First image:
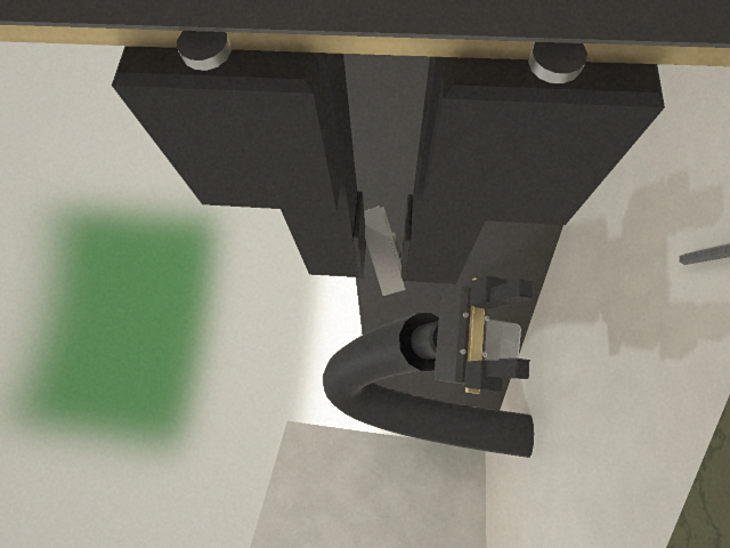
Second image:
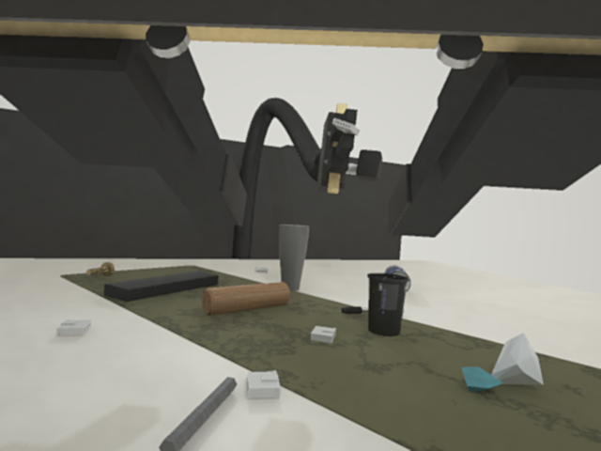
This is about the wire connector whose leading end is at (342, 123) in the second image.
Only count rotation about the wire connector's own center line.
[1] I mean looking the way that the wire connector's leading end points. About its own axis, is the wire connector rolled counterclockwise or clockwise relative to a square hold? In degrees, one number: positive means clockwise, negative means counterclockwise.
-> -20

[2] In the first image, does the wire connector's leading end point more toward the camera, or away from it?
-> Away
